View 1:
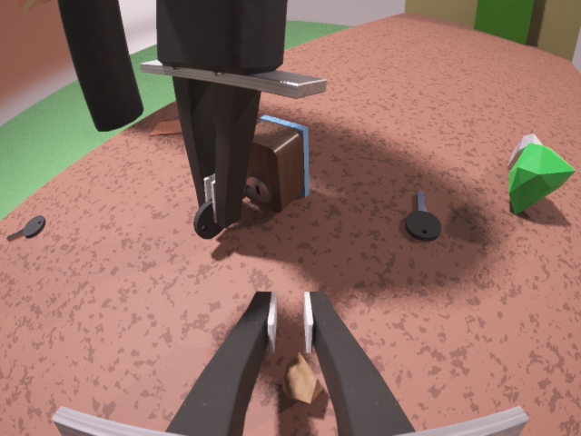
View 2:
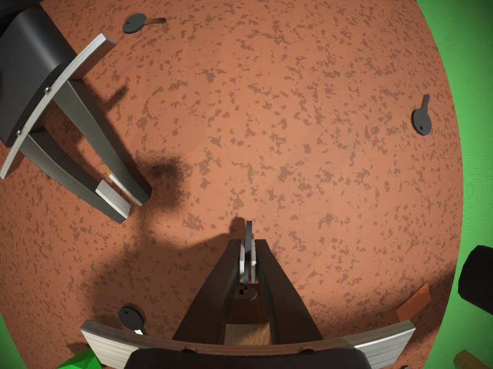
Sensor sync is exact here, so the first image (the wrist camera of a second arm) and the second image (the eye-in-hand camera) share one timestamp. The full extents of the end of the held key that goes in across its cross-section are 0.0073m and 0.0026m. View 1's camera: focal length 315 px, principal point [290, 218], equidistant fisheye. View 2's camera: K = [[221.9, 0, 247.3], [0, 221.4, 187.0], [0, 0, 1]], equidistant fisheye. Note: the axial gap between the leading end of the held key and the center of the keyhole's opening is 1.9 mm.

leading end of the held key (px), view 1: [252, 187]
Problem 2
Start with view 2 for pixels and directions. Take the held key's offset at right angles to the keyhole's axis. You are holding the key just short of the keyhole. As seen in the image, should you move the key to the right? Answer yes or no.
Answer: No
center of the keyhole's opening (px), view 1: [257, 190]
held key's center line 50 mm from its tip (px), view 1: [197, 231]
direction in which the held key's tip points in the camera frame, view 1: [0.63, -0.58, 0.52]
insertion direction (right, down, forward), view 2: [0.00, 1.00, 0.01]
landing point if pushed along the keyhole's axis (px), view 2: [245, 293]
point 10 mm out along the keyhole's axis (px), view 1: [248, 198]
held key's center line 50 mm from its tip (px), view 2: [249, 221]
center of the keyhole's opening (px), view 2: [241, 292]
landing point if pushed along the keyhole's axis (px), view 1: [254, 185]
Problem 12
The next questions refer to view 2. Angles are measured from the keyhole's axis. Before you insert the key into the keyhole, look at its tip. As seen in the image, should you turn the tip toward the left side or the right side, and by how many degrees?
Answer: The right side, 3 degrees
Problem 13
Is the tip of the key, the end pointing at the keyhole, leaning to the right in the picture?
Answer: No
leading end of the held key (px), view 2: [245, 291]
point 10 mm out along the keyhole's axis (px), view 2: [241, 279]
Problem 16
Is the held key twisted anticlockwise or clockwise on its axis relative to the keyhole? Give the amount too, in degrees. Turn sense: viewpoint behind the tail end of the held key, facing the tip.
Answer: Hard to tell from this view: probably between 10 degrees clockwise and 19 degrees anticlockwise. I'd look again from closer, or from another side.
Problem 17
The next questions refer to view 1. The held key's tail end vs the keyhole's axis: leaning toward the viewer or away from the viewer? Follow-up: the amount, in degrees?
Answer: away, 2 degrees
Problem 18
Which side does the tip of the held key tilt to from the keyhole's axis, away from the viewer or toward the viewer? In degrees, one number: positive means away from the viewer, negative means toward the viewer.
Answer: -2
